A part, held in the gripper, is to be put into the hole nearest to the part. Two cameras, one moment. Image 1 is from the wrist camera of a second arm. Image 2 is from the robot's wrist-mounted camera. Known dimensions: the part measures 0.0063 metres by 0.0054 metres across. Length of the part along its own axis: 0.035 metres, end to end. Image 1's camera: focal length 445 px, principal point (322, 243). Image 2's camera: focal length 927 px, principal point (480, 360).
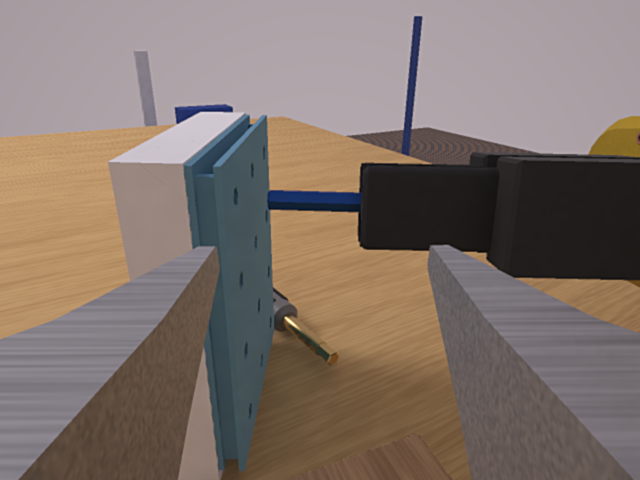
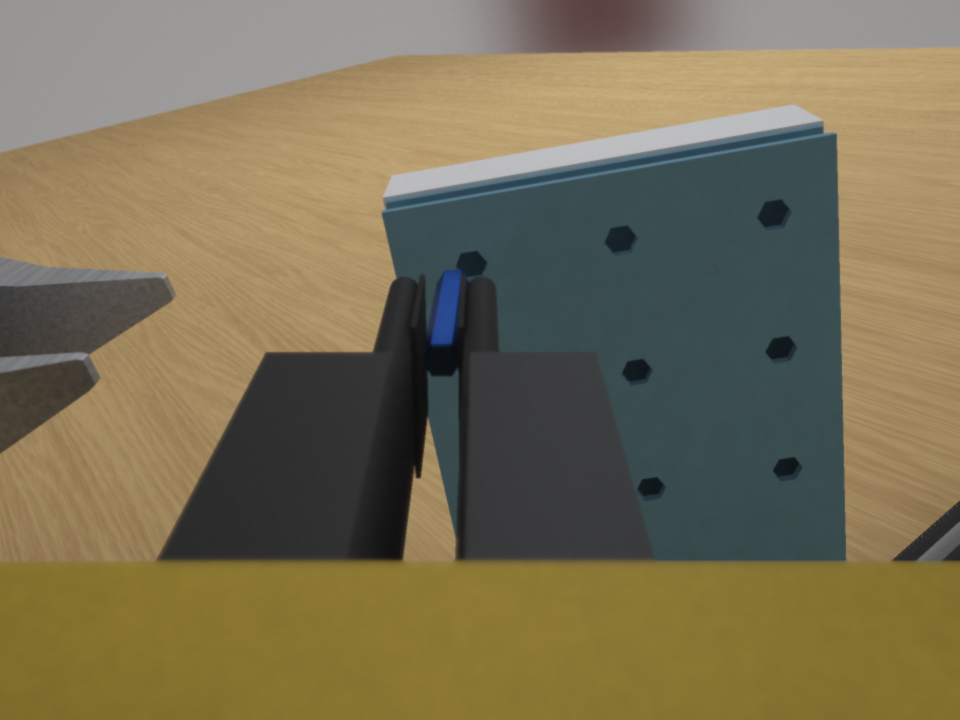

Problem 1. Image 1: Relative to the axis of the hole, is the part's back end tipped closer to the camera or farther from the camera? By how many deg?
Closer, 1°
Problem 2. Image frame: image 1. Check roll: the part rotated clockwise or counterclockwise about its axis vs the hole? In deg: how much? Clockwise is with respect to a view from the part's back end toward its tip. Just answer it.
Clockwise, 10°
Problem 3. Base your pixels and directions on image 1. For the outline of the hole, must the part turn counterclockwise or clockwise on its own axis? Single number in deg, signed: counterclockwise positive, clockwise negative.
+10
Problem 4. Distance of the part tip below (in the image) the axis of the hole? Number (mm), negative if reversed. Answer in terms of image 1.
+0.5
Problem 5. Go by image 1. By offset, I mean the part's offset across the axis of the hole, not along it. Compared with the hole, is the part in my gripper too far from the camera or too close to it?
It's too close to the camera.
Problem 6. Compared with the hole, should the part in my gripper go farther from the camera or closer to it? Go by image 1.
It should go farther from the camera.
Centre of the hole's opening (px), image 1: (235, 197)
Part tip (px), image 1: (268, 199)
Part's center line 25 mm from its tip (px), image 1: (353, 202)
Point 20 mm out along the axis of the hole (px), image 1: (302, 198)
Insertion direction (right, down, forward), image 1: [-1.00, -0.03, 0.02]
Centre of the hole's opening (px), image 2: (471, 265)
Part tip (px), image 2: (453, 283)
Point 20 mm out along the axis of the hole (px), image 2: (469, 301)
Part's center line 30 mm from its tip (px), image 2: (443, 347)
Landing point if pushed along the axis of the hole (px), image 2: (455, 265)
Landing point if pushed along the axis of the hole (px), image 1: (233, 198)
